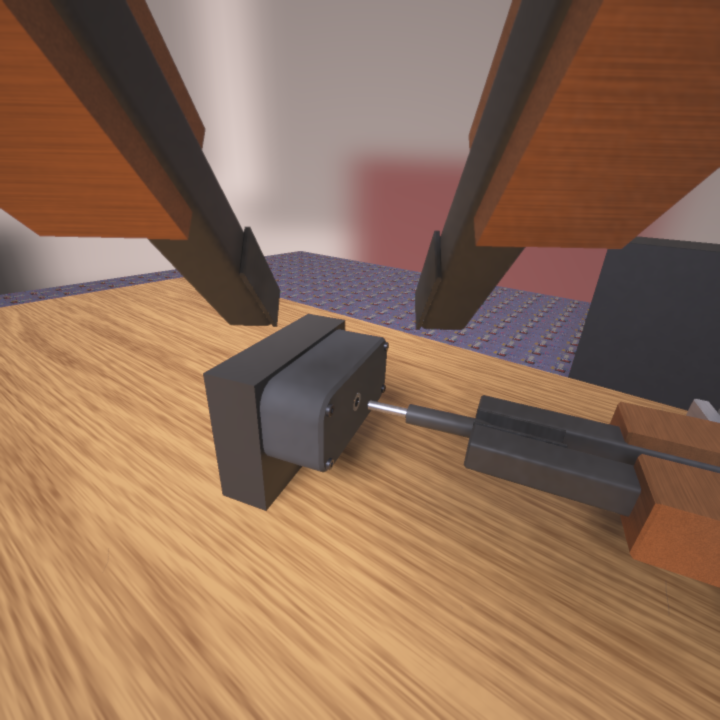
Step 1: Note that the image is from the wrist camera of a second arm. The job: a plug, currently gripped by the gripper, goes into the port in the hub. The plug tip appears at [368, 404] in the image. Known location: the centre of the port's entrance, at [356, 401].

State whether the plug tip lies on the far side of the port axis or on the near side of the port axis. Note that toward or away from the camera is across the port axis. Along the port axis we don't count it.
far side
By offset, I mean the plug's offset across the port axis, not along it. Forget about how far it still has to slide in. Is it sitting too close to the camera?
No
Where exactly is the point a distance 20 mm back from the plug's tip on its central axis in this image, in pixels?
[412, 414]
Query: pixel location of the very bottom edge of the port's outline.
[355, 406]
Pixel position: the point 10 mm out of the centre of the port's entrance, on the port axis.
[378, 407]
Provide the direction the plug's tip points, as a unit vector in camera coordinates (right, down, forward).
[-0.94, -0.18, 0.29]
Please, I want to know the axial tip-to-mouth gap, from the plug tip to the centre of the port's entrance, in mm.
4.0
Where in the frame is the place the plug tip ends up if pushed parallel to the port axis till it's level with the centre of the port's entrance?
[359, 402]
